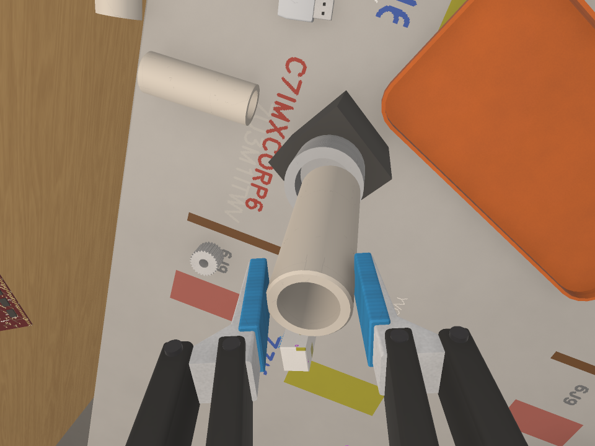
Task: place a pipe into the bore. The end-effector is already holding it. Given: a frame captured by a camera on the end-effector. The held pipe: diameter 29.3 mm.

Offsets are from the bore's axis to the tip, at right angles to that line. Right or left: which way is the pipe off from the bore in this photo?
It's off to the right.
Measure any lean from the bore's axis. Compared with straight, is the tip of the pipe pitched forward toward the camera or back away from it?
The tip is pitched forward toward the camera.
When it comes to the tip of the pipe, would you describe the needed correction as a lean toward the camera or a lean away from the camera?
Away
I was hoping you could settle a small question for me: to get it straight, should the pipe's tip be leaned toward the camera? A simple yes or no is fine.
No
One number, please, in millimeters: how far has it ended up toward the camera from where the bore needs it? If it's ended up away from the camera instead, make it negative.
+1.9 mm
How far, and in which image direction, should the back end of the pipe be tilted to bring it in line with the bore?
3° to the left
